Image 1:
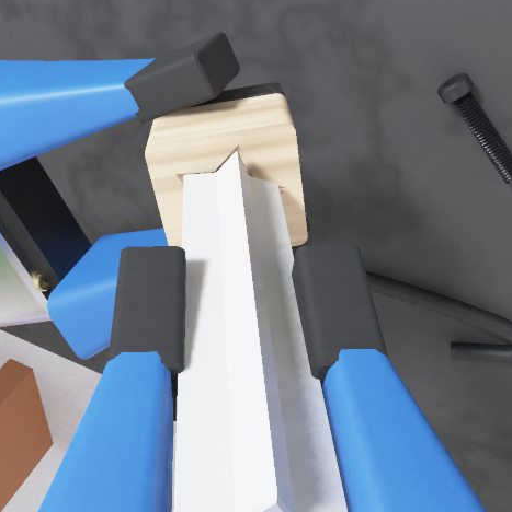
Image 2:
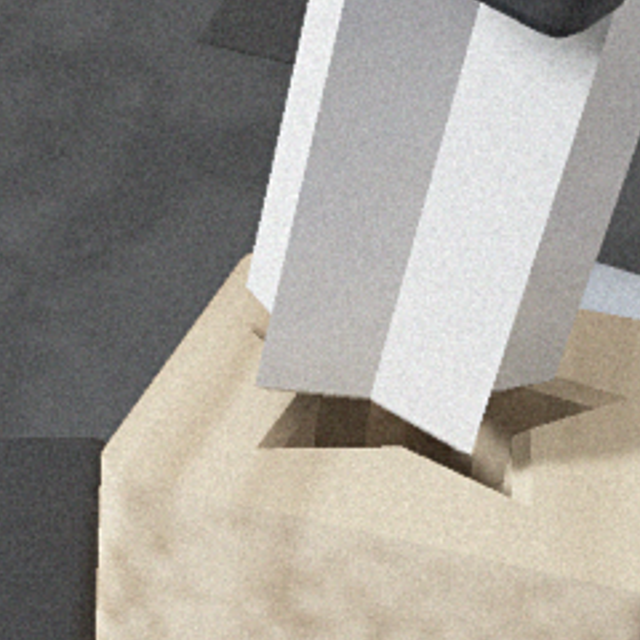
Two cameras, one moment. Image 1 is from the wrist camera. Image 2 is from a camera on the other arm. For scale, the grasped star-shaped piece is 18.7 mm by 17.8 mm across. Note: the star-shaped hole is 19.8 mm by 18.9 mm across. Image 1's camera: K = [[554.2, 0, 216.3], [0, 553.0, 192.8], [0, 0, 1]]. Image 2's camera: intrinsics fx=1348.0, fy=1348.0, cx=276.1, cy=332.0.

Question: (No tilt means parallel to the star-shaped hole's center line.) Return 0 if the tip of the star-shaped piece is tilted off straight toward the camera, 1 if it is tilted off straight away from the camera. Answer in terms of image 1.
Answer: 0
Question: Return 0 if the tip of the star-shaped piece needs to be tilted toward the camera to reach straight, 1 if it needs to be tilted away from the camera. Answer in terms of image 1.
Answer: 1
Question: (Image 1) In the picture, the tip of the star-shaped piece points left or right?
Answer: left
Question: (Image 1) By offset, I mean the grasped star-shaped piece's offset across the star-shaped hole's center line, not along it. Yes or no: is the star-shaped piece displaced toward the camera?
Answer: Yes
